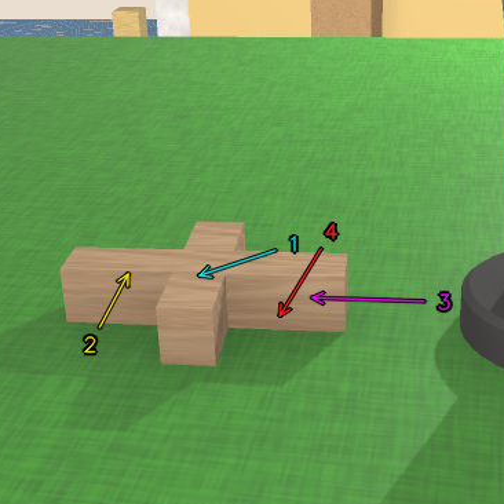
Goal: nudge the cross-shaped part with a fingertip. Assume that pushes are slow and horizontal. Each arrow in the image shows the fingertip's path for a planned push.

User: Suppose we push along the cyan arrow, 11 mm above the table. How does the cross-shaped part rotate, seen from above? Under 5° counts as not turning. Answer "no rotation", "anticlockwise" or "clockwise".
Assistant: anticlockwise
